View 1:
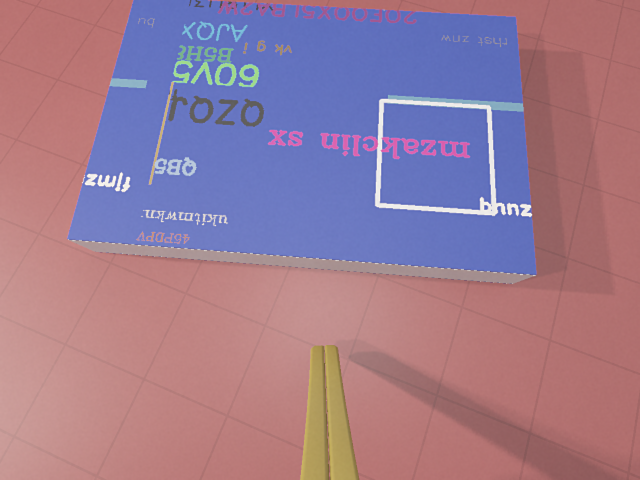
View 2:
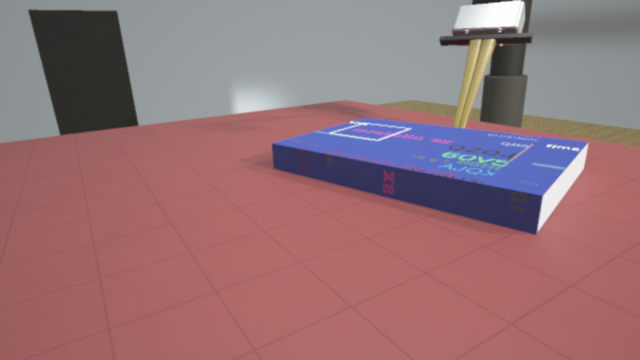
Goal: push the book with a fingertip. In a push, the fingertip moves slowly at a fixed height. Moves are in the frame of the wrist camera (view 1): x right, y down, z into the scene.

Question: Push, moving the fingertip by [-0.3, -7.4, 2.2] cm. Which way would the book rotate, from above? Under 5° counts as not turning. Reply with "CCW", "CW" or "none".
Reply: none

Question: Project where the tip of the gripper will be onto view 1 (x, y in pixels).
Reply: [318, 186]

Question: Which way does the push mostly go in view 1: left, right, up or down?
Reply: up

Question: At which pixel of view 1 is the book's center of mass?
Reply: [311, 131]

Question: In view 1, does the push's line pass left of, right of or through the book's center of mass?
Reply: Through it
